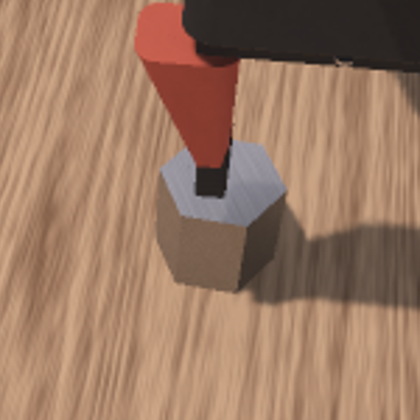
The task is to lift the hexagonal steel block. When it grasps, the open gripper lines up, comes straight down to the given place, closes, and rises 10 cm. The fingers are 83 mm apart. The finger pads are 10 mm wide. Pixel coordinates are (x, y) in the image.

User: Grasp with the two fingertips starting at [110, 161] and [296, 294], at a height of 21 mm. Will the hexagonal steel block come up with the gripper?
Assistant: Yes
